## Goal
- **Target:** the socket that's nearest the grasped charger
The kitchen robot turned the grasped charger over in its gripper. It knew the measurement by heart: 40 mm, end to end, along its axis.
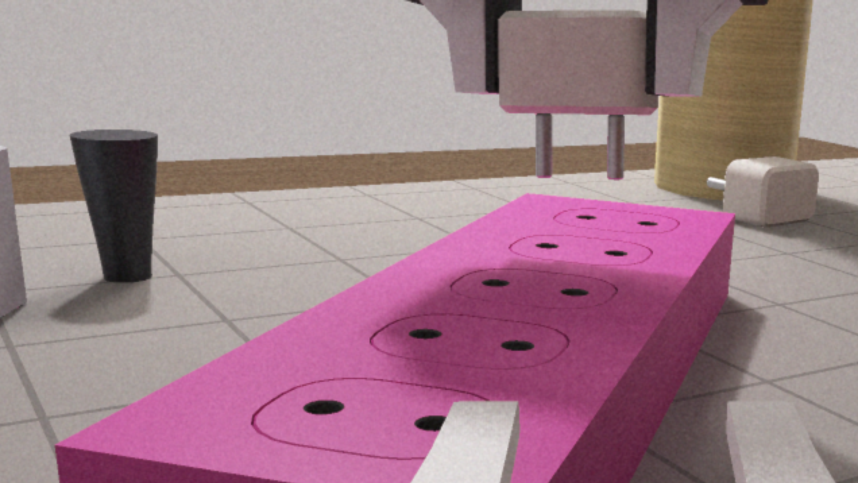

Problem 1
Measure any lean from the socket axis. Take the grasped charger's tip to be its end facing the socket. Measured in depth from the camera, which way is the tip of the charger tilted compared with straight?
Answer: Toward the camera

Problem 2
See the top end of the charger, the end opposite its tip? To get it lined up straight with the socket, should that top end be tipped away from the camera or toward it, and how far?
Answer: Toward the camera, 6.6 degrees.

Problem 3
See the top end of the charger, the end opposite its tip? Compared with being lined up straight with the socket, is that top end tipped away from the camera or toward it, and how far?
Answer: Away from the camera, 6.6 degrees.

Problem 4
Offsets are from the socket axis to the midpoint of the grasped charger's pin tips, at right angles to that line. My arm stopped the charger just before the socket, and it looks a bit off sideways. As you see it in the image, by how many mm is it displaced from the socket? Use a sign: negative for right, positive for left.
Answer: +1.3 mm

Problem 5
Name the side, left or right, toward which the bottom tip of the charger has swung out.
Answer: right

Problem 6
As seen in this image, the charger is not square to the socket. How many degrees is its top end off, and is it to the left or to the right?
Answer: 2.2 degrees, to the left

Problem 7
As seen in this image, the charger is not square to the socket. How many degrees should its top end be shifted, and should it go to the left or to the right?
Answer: 2.2 degrees, to the right
